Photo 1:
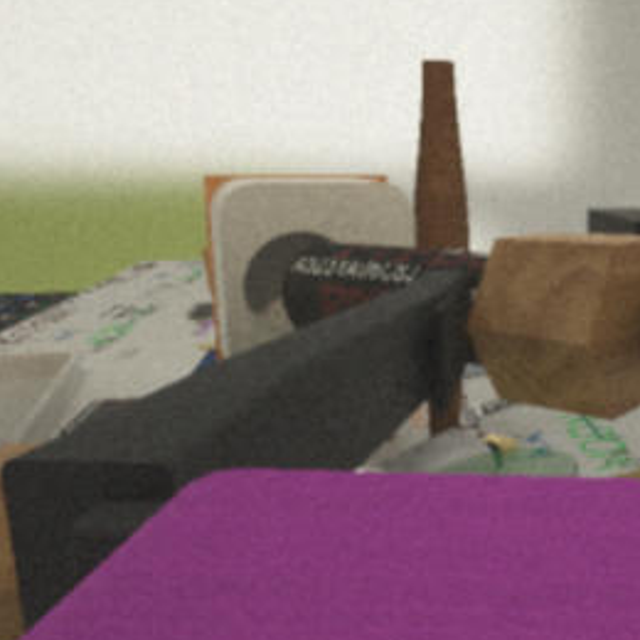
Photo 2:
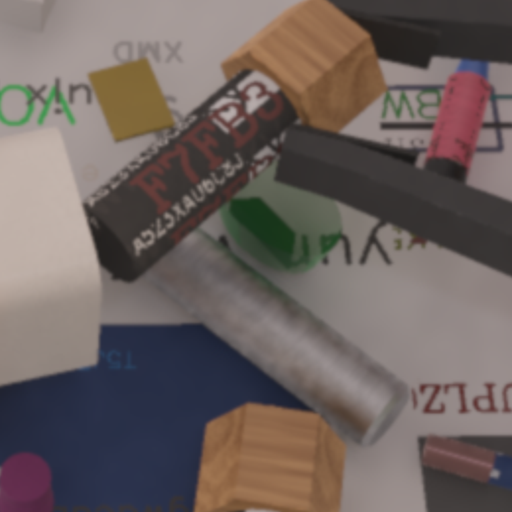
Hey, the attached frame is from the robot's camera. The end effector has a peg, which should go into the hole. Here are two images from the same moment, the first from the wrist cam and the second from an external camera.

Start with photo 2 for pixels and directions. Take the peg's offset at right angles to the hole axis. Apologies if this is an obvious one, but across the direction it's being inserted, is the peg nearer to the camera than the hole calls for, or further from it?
further

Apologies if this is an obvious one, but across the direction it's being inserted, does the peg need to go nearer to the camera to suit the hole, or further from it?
nearer

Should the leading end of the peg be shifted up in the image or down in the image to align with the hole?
down

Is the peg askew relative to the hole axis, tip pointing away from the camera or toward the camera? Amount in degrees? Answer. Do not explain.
13.3° toward

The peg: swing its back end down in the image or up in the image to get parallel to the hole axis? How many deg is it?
26.5° down
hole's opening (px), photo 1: (302, 286)
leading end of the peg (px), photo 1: (323, 291)
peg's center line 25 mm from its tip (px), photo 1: (381, 297)
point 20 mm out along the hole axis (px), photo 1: (314, 296)
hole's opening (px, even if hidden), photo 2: (81, 263)
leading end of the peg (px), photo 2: (103, 245)
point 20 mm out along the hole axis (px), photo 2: (141, 250)
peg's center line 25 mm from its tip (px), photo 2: (159, 198)
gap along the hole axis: 0.86 cm
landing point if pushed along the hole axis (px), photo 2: (77, 251)
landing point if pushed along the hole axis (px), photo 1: (318, 286)

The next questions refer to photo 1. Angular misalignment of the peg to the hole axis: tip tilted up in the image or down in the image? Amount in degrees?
1.3° down
